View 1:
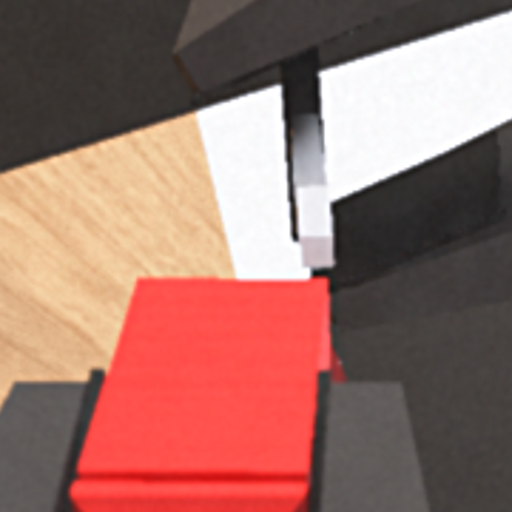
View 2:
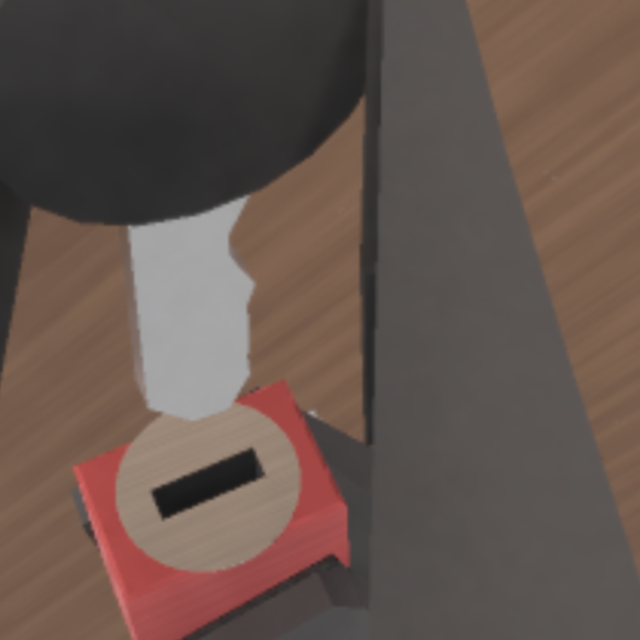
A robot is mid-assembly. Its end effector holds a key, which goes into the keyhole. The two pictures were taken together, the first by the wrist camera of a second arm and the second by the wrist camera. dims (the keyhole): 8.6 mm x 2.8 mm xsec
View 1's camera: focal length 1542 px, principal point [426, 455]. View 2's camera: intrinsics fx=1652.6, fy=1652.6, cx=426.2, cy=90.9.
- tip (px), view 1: [317, 250]
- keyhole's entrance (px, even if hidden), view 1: [241, 391]
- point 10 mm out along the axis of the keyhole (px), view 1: [254, 316]
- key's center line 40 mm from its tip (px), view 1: [298, 94]
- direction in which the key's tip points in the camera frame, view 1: [0.11, 0.51, -0.86]
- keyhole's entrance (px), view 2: [208, 483]
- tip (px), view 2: [204, 400]
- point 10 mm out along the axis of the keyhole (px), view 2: [196, 423]
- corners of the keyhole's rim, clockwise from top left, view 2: [149, 490], [252, 447], [266, 476], [162, 521]
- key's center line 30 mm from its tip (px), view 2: [182, 72]
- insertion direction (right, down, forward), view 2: [-0.02, 0.63, 0.78]
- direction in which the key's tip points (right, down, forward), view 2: [-0.05, 0.73, 0.69]
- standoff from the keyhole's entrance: 20 mm
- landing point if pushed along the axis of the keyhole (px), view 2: [227, 526]
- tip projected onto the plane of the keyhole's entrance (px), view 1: [300, 392]
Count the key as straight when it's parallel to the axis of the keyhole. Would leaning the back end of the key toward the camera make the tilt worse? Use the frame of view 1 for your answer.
No
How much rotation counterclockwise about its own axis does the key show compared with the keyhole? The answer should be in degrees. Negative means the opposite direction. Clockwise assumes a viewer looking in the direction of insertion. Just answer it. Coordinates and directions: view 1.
-1
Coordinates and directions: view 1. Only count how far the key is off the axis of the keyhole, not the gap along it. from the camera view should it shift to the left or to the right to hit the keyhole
to the left
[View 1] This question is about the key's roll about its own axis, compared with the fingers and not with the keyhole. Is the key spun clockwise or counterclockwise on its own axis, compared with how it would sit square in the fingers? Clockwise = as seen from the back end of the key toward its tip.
counterclockwise
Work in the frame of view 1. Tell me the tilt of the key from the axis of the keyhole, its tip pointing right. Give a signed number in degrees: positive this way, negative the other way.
+5
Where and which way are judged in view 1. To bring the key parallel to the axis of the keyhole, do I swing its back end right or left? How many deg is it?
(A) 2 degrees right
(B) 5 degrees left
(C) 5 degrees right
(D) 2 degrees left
C
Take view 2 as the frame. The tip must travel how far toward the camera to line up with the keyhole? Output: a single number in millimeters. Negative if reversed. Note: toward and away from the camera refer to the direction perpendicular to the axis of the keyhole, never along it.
-4
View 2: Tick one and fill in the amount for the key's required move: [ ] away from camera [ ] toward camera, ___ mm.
Away from camera, 4 mm
